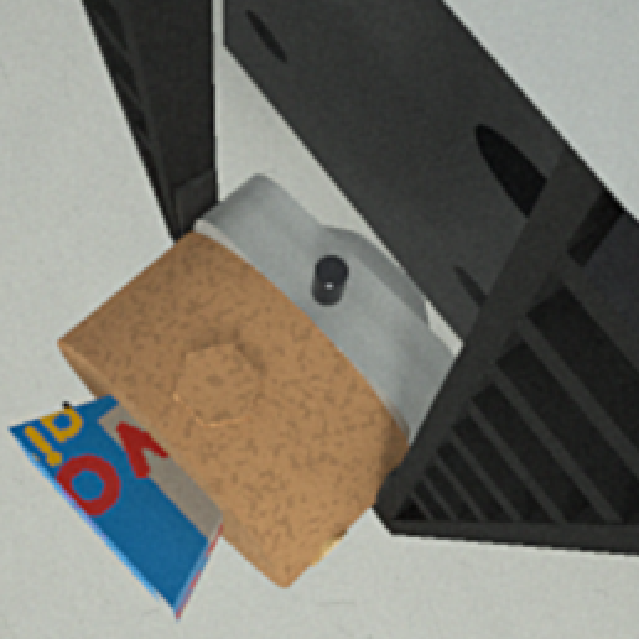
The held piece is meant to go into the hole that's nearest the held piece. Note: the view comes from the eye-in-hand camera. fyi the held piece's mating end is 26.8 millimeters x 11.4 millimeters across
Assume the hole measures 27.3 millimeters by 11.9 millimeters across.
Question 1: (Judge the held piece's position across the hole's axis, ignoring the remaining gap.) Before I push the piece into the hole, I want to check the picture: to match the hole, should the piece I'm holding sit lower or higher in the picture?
lower
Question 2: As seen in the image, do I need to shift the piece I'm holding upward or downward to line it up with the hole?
downward
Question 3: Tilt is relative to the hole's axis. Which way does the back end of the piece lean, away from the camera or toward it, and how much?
Toward the camera, 2 degrees.
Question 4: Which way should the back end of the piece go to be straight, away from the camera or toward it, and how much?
Away from the camera, 2 degrees.
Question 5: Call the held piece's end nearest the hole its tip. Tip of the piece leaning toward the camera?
No
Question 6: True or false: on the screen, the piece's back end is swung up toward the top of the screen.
False
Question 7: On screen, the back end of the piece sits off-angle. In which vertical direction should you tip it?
Up
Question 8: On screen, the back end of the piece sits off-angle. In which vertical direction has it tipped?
Down
